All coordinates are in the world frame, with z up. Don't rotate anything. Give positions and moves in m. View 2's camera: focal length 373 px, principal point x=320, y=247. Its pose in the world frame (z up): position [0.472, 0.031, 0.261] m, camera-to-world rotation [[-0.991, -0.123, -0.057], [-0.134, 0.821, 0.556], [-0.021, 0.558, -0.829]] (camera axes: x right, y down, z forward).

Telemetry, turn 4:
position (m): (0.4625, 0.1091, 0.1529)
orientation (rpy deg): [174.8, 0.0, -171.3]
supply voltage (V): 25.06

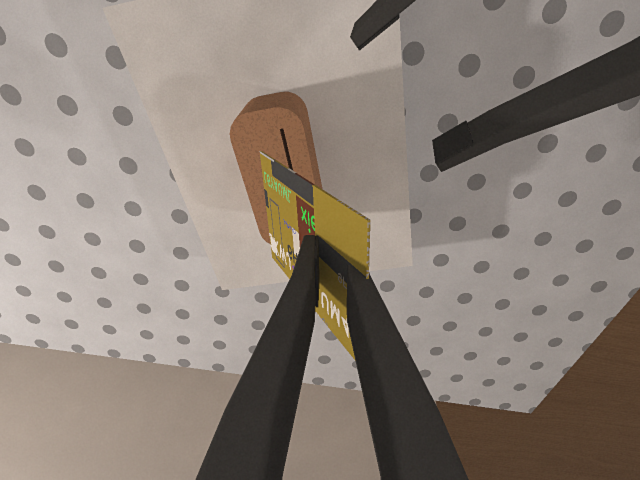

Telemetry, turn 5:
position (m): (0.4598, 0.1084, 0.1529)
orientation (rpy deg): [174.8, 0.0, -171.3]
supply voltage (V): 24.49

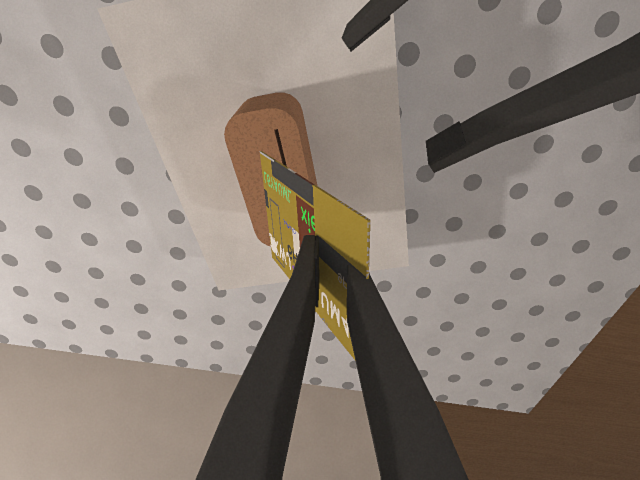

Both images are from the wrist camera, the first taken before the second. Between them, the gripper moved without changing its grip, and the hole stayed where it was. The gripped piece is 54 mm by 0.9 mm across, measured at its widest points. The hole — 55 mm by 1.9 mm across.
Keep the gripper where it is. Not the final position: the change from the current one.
(0.0000, 0.0000, 0.0000)
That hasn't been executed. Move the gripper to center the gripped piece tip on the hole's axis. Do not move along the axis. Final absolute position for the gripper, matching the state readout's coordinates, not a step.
(0.4525, 0.1060, 0.1529)
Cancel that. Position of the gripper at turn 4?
(0.4625, 0.1091, 0.1529)
